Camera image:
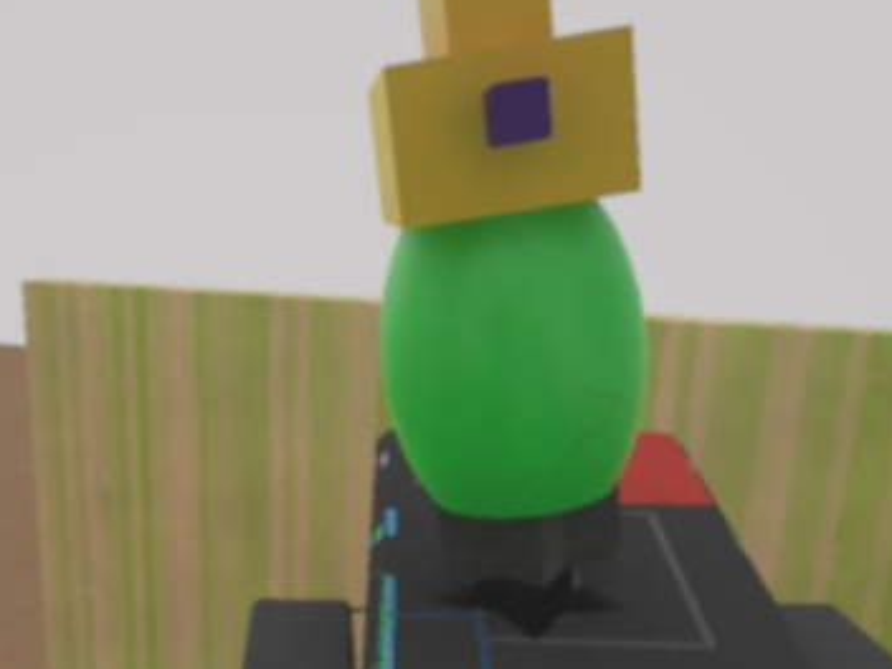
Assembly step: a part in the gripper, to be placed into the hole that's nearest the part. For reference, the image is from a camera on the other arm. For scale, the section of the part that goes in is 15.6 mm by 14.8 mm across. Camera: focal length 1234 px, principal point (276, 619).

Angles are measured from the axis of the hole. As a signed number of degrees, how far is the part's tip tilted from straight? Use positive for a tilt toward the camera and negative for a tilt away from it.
+7°
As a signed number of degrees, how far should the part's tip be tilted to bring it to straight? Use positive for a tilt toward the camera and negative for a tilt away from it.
-7°
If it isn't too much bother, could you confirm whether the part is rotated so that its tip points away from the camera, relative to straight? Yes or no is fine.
No
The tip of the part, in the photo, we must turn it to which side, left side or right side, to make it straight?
left
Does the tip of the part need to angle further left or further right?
Further left
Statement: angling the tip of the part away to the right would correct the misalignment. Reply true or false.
false
